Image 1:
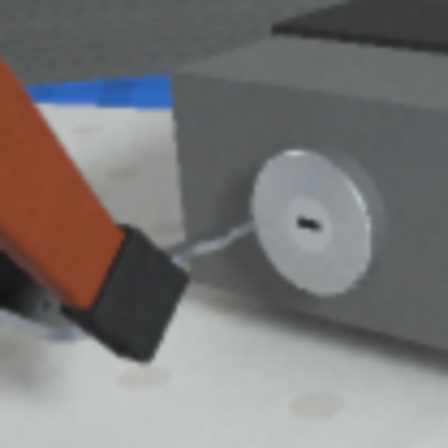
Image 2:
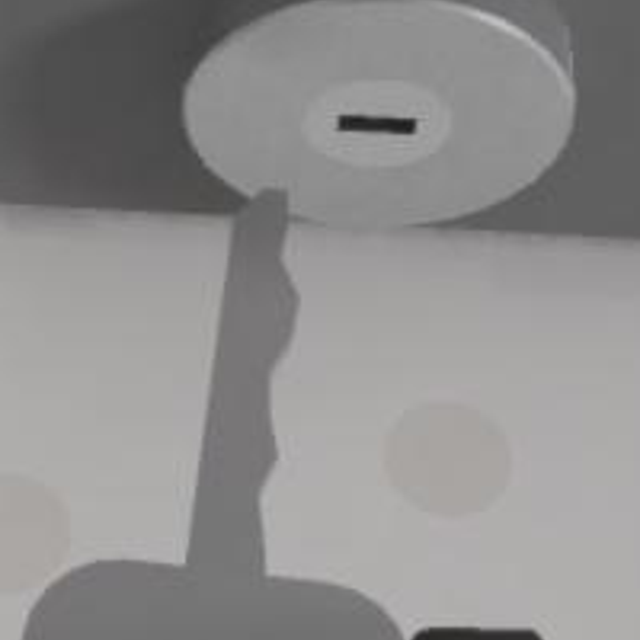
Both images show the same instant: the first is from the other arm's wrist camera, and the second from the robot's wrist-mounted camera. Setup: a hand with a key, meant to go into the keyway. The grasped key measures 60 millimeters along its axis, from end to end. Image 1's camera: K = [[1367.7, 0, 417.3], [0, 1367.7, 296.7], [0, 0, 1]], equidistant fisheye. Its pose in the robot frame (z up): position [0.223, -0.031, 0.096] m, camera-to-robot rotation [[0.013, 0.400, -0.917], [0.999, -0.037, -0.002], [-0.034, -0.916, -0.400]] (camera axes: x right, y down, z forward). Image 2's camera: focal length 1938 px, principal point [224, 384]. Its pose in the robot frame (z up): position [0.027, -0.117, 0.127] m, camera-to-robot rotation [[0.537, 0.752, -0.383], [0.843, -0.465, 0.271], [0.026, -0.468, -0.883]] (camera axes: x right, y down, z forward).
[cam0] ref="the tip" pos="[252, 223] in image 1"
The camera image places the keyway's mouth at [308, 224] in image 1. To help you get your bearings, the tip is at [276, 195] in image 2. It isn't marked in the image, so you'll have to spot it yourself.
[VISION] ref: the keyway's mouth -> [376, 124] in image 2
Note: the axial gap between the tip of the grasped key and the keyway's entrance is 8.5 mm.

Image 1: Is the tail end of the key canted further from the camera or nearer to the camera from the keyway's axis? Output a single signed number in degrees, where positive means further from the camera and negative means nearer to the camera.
4
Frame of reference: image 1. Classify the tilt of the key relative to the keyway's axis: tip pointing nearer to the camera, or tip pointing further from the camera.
Nearer
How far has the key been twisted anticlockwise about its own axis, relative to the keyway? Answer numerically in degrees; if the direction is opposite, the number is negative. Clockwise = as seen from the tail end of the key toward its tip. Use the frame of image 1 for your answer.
1
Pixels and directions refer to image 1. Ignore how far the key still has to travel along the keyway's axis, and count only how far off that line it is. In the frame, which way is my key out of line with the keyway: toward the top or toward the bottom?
top
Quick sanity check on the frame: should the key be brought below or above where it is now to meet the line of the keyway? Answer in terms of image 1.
Below
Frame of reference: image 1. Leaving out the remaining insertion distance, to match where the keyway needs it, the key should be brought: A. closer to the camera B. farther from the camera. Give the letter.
A
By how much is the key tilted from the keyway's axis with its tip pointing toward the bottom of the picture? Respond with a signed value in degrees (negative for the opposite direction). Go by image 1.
2
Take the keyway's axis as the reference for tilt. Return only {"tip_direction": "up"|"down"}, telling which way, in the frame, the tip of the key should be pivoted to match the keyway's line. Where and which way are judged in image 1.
{"tip_direction": "up"}
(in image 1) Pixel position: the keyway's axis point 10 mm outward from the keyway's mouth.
[277, 239]
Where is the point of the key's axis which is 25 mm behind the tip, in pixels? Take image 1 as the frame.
[161, 262]
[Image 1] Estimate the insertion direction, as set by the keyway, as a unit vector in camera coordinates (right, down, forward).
[0.57, -0.35, 0.75]
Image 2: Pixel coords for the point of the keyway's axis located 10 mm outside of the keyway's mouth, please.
[375, 227]
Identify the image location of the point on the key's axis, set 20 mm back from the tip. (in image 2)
[247, 421]
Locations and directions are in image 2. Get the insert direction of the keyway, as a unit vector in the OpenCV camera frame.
[0.05, -0.88, 0.47]
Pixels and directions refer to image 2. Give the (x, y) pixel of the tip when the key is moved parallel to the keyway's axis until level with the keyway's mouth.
[280, 107]
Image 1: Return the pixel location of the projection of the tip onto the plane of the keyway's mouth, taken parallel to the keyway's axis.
[278, 210]
